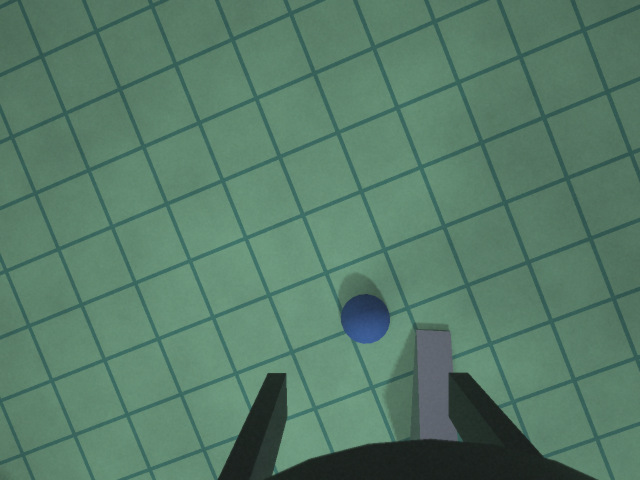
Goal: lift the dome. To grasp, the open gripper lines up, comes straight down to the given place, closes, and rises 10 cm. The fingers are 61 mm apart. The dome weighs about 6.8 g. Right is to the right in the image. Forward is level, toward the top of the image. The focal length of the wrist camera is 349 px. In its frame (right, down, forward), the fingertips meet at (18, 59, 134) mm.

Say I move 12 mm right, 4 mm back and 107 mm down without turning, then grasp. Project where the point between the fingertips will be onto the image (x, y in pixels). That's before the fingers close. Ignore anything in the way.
(370, 325)

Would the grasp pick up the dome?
No.

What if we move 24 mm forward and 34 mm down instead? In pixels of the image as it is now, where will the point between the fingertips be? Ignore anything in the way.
(360, 309)
